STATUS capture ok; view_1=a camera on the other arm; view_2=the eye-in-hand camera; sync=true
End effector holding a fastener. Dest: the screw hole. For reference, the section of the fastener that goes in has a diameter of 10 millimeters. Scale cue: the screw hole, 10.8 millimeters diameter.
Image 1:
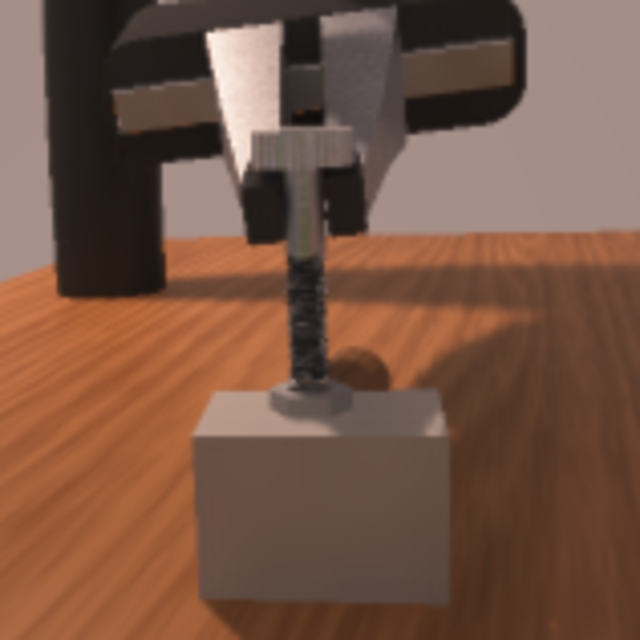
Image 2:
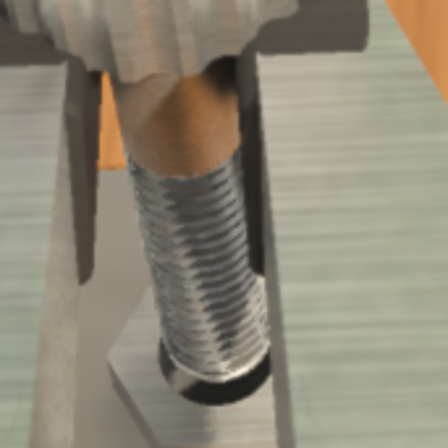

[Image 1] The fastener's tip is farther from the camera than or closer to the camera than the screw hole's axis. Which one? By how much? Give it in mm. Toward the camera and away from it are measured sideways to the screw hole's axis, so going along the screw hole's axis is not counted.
0.2 mm closer
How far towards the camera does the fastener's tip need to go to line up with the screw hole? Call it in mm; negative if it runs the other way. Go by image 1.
-0.2
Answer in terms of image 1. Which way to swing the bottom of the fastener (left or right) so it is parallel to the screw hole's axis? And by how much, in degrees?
0.0°
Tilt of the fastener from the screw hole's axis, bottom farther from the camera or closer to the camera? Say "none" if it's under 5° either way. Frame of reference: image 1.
none
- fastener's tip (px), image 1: x=308, y=378
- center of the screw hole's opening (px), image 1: x=310, y=388
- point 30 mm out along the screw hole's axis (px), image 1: x=306, y=265
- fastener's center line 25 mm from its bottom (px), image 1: x=306, y=276
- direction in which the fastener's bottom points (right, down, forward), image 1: [0.05, 0.98, 0.19]
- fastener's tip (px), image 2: x=218, y=332
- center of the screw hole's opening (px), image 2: x=217, y=349
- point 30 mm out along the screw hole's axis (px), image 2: x=183, y=147
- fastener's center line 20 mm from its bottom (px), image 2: x=195, y=200
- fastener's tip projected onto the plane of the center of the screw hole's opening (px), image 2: x=220, y=346
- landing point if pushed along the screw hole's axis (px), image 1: x=309, y=388
